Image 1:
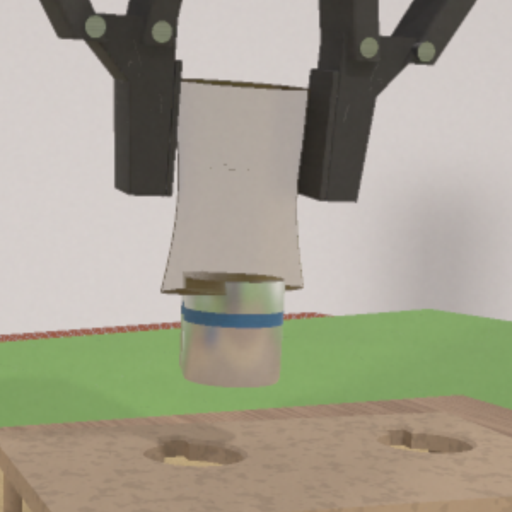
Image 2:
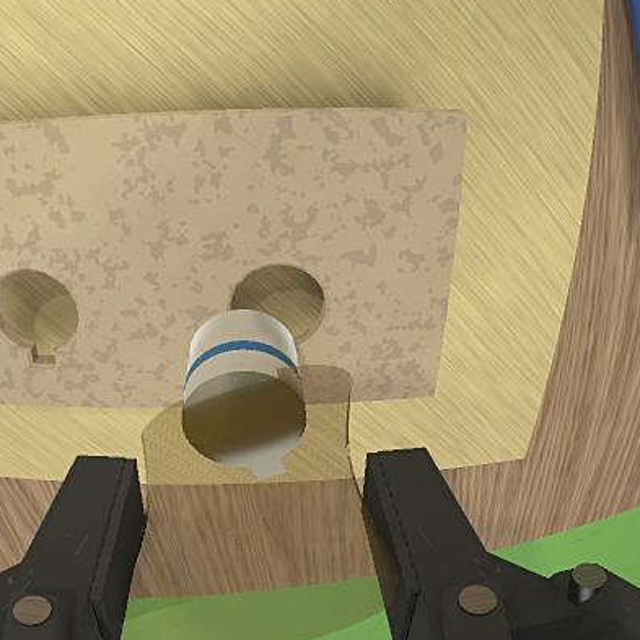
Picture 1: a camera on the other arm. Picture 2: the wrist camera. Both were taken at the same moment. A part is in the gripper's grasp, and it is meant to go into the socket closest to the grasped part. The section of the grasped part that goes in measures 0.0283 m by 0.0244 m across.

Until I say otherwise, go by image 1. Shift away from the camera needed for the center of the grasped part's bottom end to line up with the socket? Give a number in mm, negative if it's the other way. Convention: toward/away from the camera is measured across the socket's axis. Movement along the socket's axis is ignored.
-4.6

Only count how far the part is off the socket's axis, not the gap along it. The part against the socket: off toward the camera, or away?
away

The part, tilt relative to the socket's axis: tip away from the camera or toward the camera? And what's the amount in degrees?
0°

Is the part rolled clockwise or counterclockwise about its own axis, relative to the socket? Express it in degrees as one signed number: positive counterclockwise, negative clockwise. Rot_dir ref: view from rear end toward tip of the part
20

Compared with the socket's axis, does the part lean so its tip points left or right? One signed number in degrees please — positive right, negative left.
0
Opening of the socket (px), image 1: [193, 452]
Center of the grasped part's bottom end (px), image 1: [230, 378]
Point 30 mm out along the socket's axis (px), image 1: [198, 331]
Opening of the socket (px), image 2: [278, 310]
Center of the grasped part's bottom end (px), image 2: [242, 353]
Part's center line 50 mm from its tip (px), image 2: [245, 516]
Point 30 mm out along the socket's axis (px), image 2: [288, 377]
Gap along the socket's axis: 18.0 mm
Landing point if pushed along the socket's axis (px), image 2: [241, 315]
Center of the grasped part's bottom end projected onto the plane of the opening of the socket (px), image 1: [227, 449]
